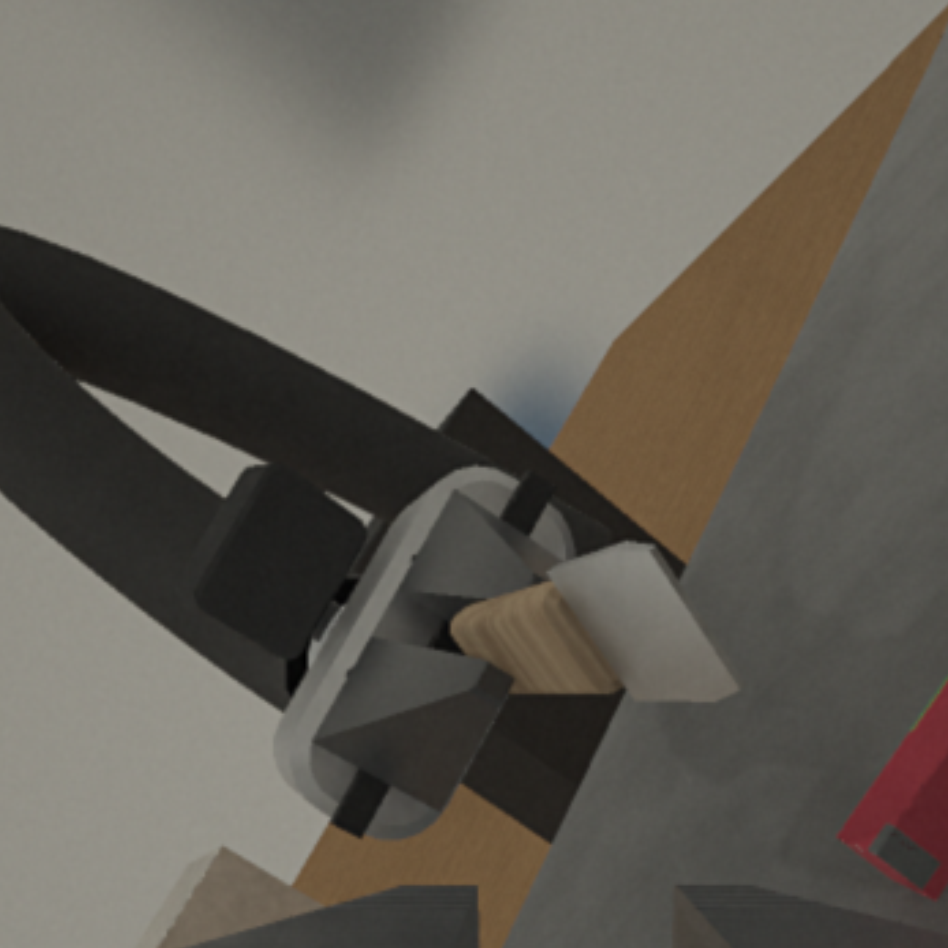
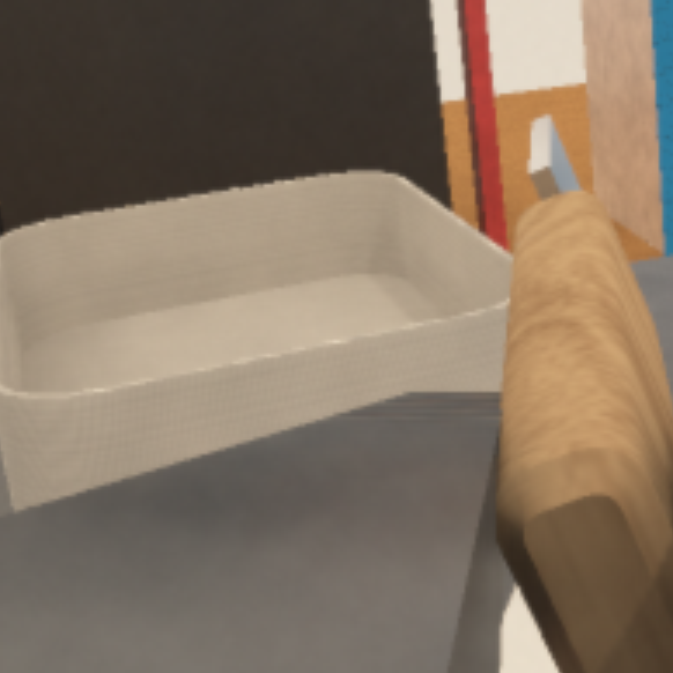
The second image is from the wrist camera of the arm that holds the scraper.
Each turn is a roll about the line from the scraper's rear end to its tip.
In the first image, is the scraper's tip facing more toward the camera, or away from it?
Toward
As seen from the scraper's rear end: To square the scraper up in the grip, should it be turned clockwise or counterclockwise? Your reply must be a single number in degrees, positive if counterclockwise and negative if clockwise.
-23
